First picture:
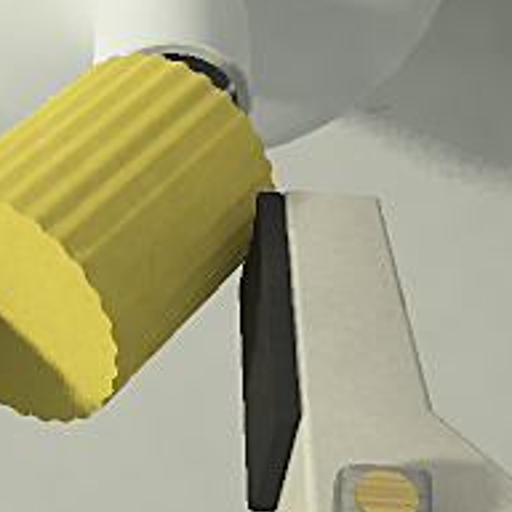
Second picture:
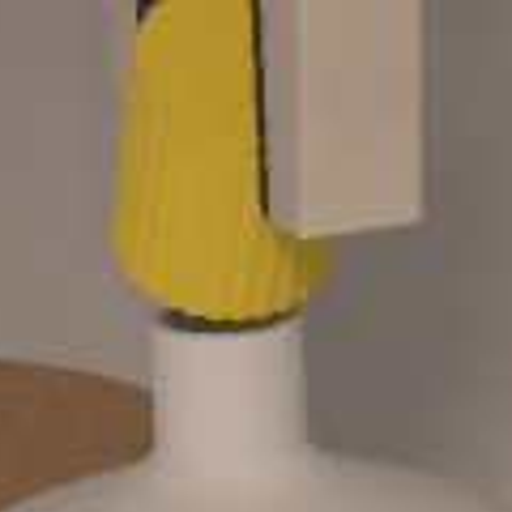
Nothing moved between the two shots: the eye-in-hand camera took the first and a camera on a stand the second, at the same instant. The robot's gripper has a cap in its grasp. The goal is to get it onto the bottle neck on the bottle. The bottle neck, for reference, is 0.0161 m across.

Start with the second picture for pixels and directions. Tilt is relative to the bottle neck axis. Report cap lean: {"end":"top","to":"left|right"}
{"end":"top","to":"right"}
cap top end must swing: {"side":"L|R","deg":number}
{"side":"L","deg":8}
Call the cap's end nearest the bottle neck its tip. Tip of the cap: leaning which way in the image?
Left
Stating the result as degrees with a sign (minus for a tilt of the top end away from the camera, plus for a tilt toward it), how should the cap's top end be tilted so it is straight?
-32°
